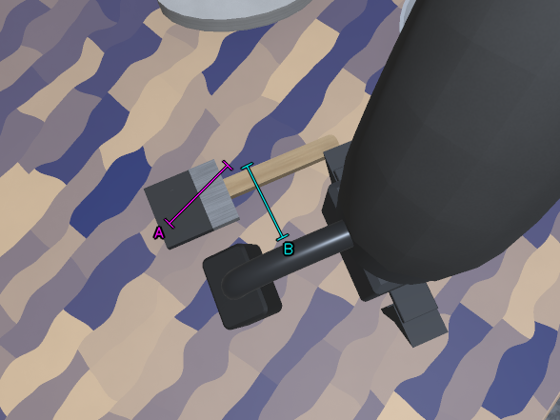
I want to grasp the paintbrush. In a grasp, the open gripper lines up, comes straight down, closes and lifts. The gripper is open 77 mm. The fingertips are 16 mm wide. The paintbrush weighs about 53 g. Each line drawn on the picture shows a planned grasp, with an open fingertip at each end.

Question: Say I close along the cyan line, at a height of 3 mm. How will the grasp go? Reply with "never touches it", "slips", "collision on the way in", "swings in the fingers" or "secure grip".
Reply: secure grip
